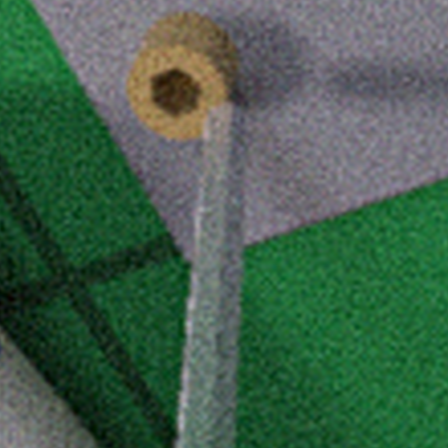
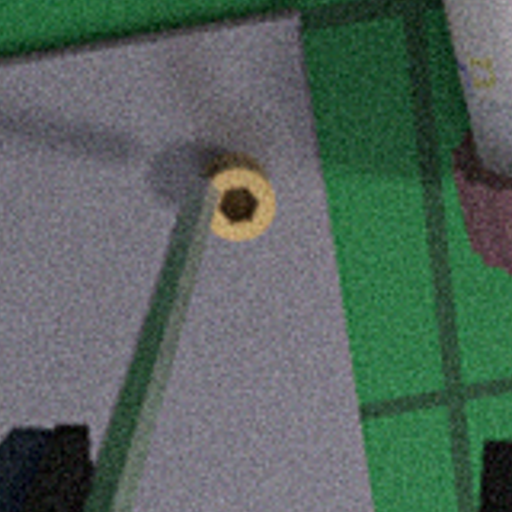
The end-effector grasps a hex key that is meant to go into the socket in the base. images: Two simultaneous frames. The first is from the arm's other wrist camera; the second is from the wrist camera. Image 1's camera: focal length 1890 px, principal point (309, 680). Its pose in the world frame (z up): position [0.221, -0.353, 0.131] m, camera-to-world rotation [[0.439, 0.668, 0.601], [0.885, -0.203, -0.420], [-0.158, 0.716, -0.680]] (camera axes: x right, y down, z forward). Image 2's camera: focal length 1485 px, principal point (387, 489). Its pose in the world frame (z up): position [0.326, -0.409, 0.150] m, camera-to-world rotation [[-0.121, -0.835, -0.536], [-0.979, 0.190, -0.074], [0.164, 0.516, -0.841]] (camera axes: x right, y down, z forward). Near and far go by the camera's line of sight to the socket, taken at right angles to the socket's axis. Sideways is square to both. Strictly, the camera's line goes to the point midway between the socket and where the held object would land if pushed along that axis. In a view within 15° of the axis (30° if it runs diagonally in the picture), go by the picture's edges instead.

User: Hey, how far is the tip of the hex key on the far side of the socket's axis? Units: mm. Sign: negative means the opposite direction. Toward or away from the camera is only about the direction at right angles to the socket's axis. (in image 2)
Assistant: -3

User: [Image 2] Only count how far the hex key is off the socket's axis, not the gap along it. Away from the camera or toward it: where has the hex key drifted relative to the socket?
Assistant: Toward it

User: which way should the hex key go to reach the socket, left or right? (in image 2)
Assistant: right

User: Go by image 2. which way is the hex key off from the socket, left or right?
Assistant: left

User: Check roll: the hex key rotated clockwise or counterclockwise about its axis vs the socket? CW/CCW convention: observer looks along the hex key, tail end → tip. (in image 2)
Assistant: Clockwise

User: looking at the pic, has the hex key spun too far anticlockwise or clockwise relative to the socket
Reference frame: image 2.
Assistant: clockwise

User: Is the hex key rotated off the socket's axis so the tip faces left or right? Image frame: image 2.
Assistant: Right

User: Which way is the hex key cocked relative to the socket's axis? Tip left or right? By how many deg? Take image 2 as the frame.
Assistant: Right, 10°
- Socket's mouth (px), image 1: (176, 93)
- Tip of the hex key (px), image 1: (227, 122)
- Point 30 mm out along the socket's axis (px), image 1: (78, 336)
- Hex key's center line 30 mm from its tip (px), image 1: (211, 351)
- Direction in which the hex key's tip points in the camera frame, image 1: [0.00, -0.68, 0.73]
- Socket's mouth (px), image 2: (238, 205)
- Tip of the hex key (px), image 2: (202, 191)
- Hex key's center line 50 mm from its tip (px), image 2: (124, 448)
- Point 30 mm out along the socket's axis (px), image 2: (267, 334)
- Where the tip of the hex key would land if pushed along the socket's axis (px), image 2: (201, 185)
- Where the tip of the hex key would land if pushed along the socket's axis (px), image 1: (231, 110)
